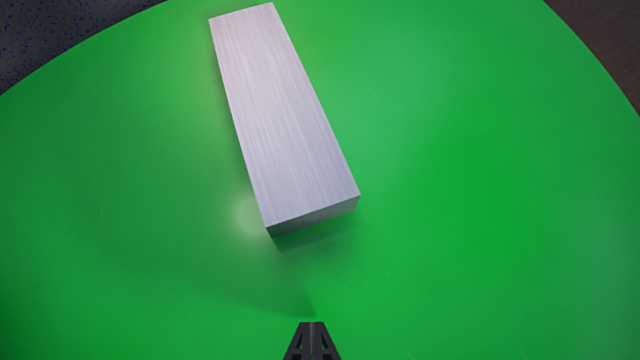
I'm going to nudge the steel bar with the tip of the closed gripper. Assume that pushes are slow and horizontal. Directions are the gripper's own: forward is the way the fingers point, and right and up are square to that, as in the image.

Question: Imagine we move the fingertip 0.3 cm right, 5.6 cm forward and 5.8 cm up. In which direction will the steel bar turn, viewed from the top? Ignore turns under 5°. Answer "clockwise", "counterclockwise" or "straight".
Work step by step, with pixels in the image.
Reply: The push goes from (311, 325) to (317, 162).
In the image, it goes mostly up.
The center of mass is at (269, 98). Projected to the push's height, it's at (271, 105).
The push's line passes right of the center of mass.
Pushing up, right of the center of mass, turns it counterclockwise.
Answer: counterclockwise

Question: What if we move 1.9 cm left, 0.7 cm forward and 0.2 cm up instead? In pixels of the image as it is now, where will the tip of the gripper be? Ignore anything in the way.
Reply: (271, 311)
